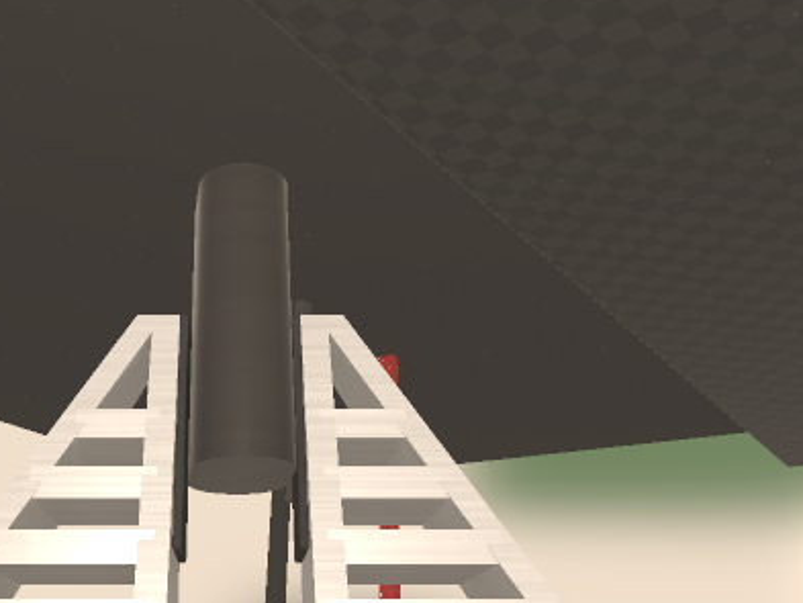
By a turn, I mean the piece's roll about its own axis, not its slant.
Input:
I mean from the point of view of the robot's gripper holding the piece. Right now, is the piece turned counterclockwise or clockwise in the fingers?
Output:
clockwise
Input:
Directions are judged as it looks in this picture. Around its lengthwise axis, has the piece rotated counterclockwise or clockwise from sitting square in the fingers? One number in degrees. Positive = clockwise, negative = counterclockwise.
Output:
6
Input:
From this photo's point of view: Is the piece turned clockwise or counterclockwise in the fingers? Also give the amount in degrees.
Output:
6° clockwise
